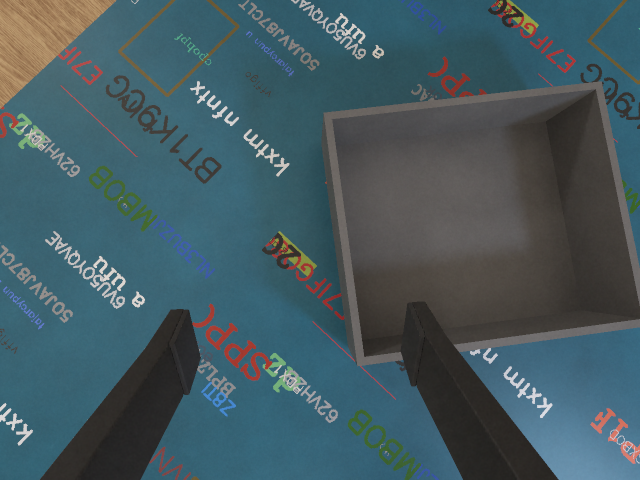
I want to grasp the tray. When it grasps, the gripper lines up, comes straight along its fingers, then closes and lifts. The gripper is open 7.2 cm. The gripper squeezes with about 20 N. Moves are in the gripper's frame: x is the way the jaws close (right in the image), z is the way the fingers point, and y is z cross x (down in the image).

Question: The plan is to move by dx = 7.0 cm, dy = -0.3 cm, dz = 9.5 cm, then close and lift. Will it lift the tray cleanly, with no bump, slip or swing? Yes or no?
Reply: No

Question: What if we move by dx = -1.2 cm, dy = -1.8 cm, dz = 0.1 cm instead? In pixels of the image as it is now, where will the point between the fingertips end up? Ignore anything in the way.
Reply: (260, 288)

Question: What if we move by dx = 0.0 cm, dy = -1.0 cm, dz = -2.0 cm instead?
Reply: (298, 353)
